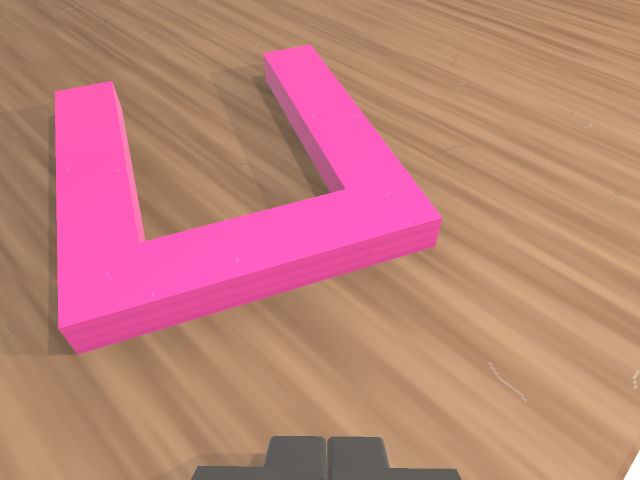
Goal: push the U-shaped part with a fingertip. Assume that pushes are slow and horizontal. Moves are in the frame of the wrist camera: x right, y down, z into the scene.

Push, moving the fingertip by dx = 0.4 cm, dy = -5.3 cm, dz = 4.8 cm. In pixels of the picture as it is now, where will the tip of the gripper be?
[335, 231]

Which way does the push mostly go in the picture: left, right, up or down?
up

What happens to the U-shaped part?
It slides, and turns counterclockwise by about 10° (seen from above).
